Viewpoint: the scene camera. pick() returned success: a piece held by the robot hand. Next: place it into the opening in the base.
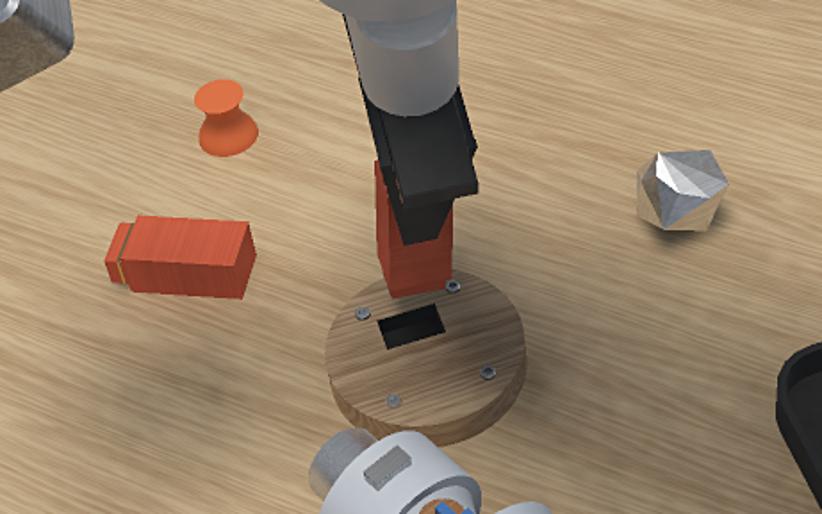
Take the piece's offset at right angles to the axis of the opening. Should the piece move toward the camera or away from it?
toward
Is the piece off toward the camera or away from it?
away
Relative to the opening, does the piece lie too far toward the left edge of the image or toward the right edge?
It lies too far toward the right edge.
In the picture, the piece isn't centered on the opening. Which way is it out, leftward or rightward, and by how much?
Rightward, 3.3 mm
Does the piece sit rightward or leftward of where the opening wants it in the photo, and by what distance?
Rightward, 3.3 mm
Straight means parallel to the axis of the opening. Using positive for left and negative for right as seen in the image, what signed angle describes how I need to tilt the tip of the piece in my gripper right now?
-6.2°
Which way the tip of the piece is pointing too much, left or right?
It points too much to the left.
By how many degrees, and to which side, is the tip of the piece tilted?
6.2° to the left
